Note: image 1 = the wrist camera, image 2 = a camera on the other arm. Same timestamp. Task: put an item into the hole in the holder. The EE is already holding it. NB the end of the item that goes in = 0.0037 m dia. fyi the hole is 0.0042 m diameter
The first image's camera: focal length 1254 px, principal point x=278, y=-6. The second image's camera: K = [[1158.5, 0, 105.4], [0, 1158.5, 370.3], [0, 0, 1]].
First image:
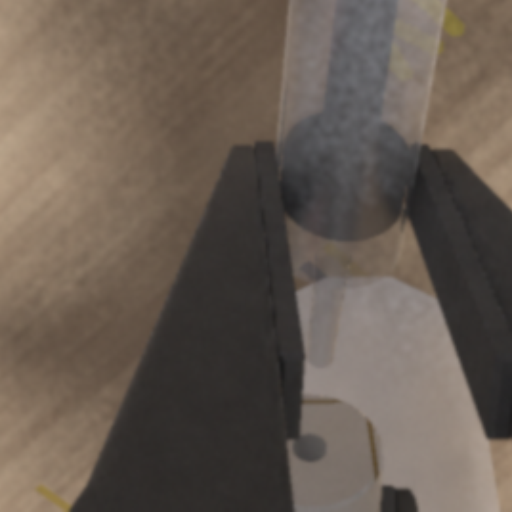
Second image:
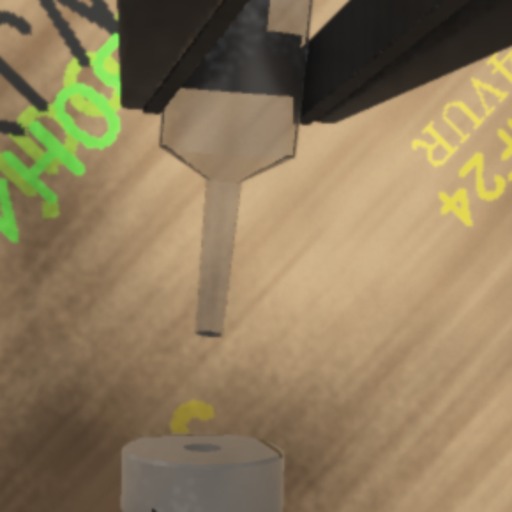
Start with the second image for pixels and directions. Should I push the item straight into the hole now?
No. Tilt the item's tail end 5° to the left and 6° away from the viewer, pivoting on its tip. Shift the item 2 mm toward the viewer. Then guide it straight in.

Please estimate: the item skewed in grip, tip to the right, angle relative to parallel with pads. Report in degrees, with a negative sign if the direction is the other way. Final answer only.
0

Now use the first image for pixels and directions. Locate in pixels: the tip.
x=319, y=357

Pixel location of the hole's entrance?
x=309, y=447

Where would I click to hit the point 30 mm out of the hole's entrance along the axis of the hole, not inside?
x=315, y=246

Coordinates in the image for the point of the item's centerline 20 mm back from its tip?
x=336, y=233

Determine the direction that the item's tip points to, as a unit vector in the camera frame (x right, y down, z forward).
[-0.07, 0.82, 0.57]

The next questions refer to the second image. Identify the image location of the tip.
x=208, y=334

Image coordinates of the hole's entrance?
x=202, y=447

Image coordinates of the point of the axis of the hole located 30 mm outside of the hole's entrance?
x=206, y=164

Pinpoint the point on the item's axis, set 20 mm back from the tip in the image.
x=227, y=146

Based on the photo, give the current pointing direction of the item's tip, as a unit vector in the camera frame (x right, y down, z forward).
[-0.07, 0.97, 0.25]

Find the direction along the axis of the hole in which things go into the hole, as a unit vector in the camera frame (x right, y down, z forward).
[0.00, 0.99, 0.14]

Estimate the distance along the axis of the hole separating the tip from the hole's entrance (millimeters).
12

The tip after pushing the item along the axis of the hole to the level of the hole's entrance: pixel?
x=207, y=443

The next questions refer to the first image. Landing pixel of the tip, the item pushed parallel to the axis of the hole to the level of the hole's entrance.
x=317, y=432
